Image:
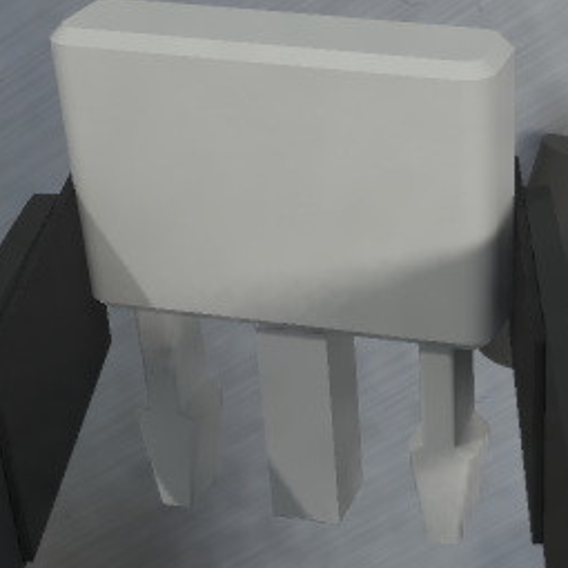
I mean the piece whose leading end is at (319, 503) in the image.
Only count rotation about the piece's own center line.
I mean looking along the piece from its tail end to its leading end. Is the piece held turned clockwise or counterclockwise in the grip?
clockwise
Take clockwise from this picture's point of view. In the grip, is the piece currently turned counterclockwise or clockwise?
clockwise
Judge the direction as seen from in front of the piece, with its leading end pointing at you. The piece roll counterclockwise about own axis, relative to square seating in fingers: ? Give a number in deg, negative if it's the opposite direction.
+17
